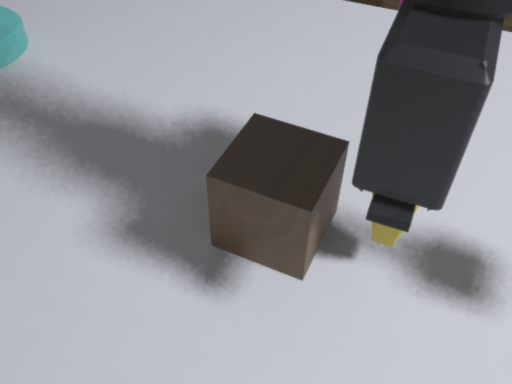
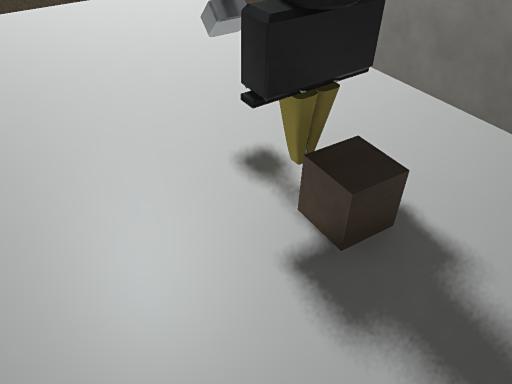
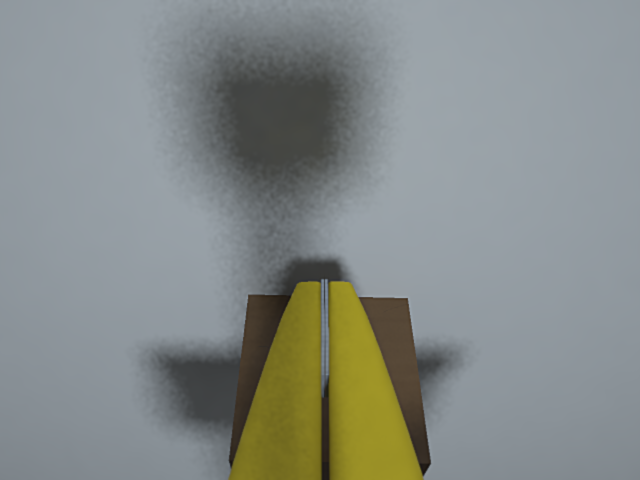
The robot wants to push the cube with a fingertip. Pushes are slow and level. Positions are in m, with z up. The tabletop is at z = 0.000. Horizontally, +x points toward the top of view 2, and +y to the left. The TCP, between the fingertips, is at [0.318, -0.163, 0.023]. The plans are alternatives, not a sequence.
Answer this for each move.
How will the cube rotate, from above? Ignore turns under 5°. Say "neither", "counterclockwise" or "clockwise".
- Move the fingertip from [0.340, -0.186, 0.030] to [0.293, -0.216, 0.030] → clockwise
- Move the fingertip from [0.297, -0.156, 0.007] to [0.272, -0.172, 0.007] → counterclockwise
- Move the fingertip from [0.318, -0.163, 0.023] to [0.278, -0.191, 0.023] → neither
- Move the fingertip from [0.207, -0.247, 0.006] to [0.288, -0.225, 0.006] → counterclockwise
